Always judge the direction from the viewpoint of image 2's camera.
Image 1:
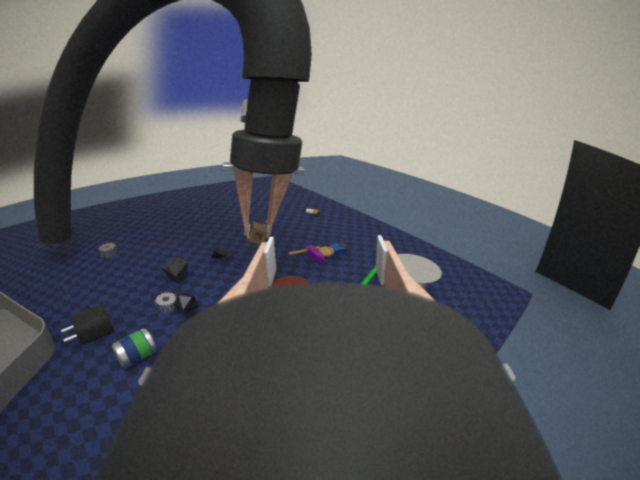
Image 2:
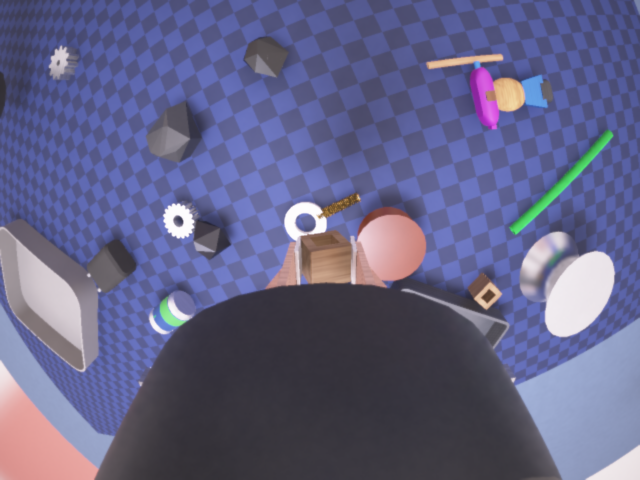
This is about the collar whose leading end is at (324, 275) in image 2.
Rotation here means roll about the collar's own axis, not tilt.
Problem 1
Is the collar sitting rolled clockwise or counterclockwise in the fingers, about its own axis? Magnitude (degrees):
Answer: 20 degrees counterclockwise
